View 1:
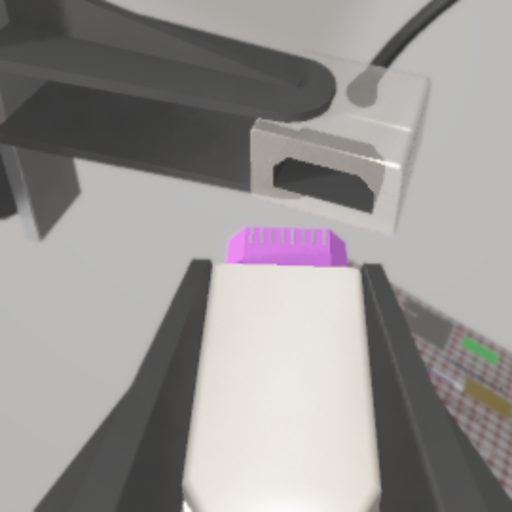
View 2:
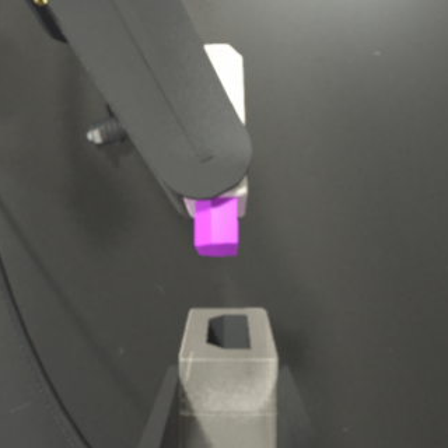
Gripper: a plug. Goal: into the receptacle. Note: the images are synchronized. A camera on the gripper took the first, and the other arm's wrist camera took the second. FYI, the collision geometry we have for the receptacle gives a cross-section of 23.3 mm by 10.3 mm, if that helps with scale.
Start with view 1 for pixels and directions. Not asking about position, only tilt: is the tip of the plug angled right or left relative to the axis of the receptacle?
left

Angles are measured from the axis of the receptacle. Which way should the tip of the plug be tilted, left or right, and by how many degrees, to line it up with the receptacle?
Right, 18 degrees

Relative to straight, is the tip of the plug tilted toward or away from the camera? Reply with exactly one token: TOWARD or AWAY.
AWAY

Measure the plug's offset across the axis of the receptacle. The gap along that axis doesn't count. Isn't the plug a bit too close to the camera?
Yes

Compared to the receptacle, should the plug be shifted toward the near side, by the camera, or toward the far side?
Toward the far side, 2.2 mm.
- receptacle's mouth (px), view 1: (322, 183)
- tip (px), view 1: (287, 243)
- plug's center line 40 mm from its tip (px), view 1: (281, 467)
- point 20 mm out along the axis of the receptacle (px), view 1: (291, 253)
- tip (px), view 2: (217, 250)
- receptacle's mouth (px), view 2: (228, 330)
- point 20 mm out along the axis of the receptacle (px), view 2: (227, 249)
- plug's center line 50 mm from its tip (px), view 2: (213, 64)
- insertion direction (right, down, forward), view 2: [0.01, 1.00, 0.07]
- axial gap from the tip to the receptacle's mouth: 20.0 mm
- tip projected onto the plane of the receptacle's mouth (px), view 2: (217, 331)
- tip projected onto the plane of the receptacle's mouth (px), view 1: (318, 174)

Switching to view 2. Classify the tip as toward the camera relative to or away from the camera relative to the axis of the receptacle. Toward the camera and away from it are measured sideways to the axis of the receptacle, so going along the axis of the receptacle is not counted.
toward
